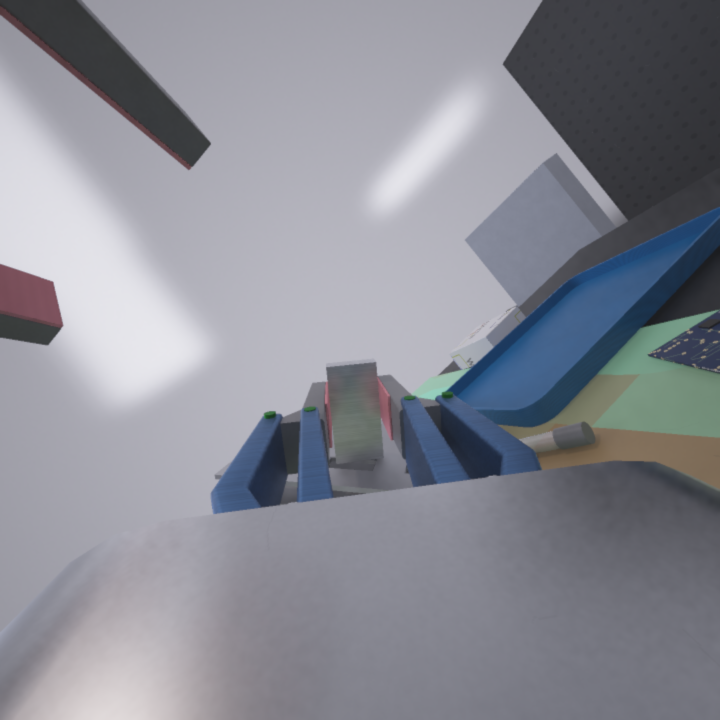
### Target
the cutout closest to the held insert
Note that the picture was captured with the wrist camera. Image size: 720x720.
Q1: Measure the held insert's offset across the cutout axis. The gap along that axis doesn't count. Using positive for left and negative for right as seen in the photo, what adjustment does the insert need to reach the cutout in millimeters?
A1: +5 mm
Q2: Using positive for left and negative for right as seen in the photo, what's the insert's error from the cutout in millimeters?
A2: -5 mm
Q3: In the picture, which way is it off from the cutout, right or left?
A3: right
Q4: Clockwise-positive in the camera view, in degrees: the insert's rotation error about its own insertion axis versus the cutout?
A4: -21°
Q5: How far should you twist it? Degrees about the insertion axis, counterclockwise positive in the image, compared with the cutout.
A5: -21
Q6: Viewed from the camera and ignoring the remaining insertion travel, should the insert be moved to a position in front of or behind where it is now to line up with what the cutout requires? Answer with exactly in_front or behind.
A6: in_front
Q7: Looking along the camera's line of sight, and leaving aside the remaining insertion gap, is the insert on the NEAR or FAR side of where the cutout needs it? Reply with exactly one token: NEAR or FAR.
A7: FAR
